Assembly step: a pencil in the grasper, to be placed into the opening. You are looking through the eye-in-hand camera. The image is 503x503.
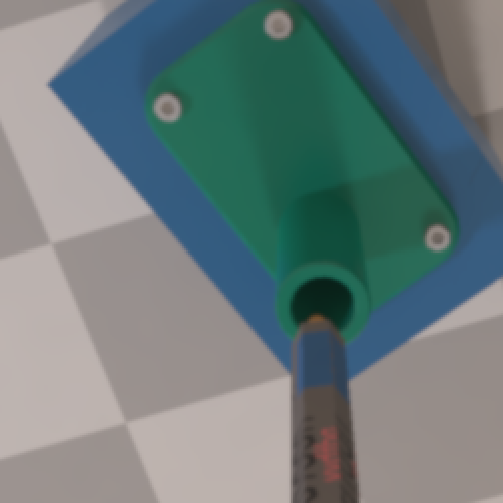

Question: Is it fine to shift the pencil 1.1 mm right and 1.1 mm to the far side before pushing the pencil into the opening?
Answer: Yes. It's already straight, so go ahead.
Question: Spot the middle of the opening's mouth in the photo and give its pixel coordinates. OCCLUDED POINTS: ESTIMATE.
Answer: (323, 307)
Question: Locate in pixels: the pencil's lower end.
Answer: (316, 316)
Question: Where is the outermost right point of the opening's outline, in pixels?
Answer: (355, 305)
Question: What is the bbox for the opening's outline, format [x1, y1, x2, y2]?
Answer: [290, 276, 355, 336]
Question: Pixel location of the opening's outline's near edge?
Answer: (321, 276)
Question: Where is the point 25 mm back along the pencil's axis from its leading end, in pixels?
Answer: (319, 388)
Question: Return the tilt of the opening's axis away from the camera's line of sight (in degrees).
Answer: 23
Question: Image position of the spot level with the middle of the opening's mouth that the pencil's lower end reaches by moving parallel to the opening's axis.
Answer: (315, 300)
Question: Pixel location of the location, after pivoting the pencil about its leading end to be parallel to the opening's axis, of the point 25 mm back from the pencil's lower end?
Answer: (319, 388)
